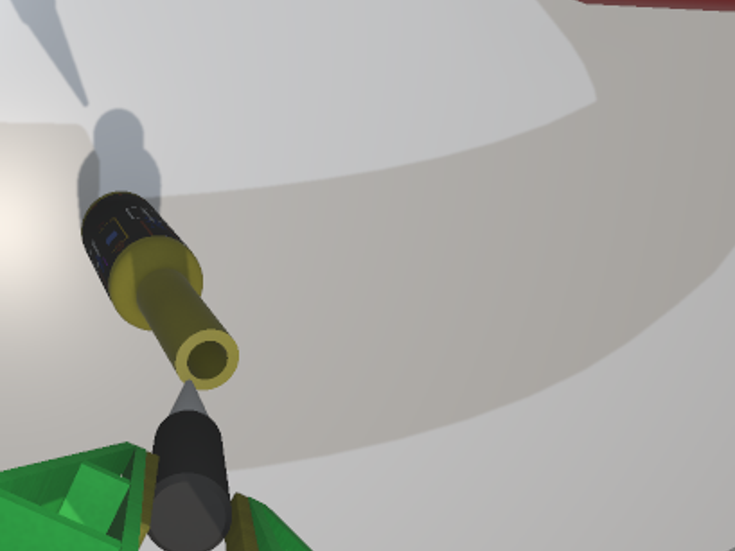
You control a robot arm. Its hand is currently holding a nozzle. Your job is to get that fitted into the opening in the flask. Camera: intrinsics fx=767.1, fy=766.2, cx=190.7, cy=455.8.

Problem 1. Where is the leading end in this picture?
(188, 384)
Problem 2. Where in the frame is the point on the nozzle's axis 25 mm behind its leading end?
(188, 406)
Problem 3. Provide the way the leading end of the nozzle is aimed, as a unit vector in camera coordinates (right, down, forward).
[0.00, -0.30, 0.96]
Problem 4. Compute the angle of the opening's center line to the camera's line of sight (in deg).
30°
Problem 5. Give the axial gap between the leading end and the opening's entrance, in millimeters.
23 mm
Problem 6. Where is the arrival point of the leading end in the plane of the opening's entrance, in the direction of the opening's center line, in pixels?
(168, 348)
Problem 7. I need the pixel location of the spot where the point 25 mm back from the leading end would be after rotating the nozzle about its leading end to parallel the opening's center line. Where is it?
(216, 431)
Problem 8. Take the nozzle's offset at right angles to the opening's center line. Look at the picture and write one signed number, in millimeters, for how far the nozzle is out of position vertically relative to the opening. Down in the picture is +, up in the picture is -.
-5 mm
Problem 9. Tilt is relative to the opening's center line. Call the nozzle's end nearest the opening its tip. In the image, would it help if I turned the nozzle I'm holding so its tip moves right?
No
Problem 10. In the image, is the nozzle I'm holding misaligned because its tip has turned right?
Yes
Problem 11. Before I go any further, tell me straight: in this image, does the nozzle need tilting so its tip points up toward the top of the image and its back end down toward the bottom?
Yes
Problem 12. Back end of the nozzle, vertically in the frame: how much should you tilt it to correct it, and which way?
15°, down
